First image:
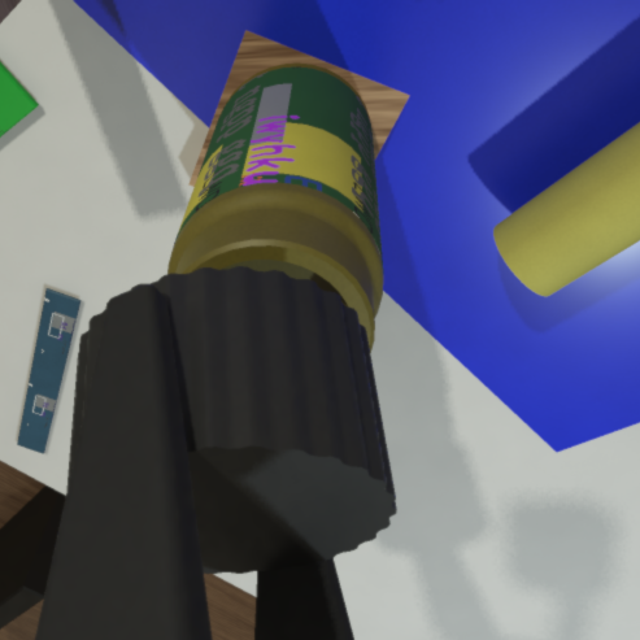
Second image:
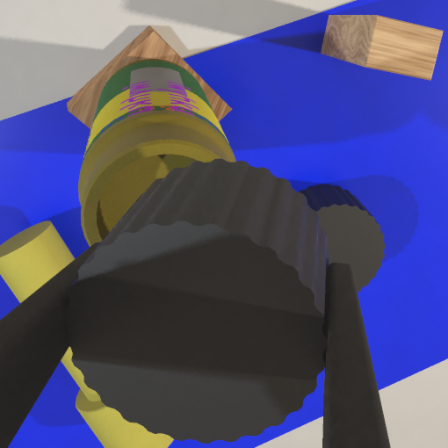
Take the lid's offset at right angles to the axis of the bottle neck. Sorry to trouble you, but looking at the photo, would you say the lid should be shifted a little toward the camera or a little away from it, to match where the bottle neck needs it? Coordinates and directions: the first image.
away
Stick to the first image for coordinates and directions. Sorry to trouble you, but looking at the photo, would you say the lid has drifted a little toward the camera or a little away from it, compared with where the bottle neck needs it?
toward
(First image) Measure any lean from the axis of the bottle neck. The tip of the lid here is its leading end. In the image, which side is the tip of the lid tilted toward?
Left
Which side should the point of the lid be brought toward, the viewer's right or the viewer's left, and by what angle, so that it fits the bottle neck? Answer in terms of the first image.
The viewer's right, 11°
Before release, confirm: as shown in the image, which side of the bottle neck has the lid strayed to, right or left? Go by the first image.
Left
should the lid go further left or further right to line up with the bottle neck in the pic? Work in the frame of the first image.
further right
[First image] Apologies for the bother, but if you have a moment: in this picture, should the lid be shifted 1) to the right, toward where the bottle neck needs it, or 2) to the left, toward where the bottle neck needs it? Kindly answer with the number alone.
1
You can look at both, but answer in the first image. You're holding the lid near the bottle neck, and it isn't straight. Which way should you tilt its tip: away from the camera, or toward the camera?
away
